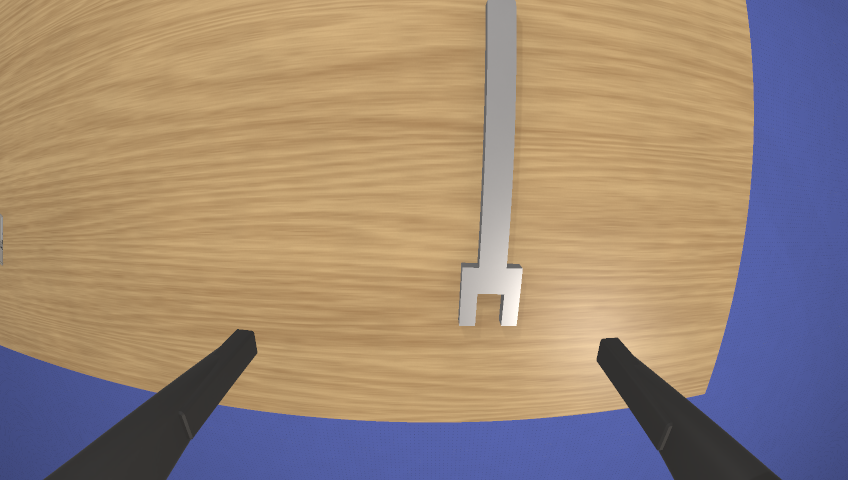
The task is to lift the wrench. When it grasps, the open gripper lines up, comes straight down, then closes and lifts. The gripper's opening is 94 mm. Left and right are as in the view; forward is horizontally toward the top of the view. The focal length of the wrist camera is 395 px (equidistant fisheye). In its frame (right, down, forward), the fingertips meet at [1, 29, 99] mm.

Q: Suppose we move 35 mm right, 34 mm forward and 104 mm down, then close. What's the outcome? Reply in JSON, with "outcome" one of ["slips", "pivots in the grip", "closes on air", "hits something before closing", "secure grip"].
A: {"outcome": "closes on air"}

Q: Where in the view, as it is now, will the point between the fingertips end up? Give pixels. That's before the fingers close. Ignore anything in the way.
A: [500, 182]

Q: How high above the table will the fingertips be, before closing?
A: 13 mm
